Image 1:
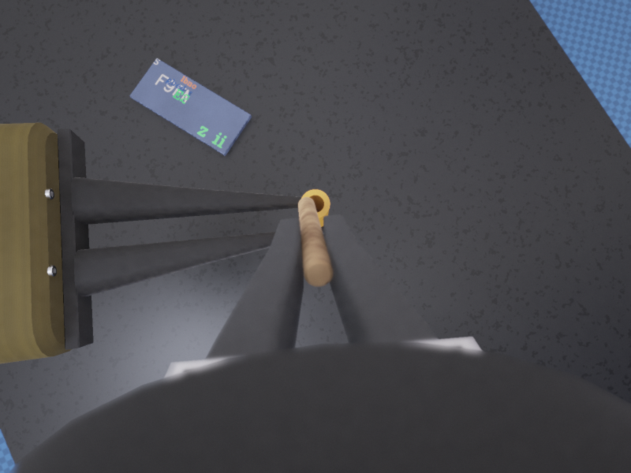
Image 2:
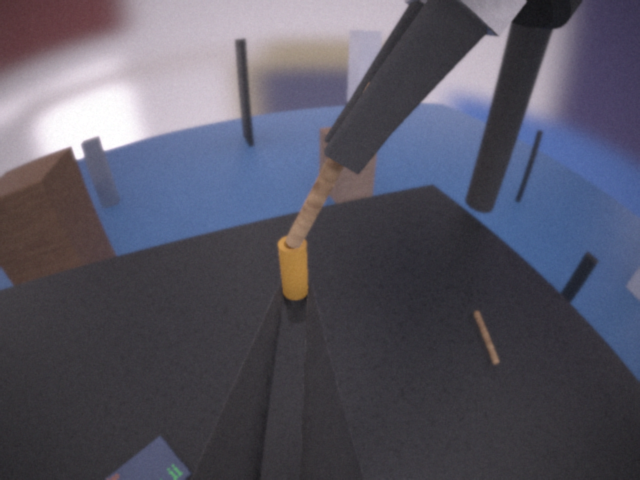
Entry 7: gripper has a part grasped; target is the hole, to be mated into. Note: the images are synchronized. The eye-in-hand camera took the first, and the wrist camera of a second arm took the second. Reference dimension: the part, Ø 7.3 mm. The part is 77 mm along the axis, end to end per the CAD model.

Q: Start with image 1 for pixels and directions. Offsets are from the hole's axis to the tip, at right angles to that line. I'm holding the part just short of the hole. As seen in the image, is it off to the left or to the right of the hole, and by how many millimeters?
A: To the left, 3.9 mm

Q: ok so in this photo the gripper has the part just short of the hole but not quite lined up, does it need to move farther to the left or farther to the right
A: farther to the right

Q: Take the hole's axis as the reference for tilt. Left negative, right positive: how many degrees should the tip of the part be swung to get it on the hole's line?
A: 3°

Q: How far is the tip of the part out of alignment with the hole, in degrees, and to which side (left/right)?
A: 3 degrees, left

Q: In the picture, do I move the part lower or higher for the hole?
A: Move it higher in the picture.

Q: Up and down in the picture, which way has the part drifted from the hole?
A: Down

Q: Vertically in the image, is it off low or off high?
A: Low

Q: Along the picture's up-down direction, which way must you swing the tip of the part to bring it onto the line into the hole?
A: Downward

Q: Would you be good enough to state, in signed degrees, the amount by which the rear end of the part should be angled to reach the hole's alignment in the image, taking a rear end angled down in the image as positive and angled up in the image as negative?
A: -25°

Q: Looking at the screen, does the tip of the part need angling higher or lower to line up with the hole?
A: Lower
